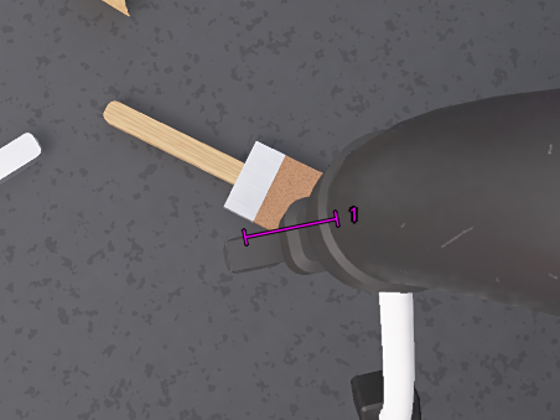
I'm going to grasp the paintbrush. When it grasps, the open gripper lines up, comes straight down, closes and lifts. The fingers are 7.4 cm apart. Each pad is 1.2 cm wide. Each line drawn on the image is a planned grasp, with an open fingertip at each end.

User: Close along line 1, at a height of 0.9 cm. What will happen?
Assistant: It slips out as the fingers close.
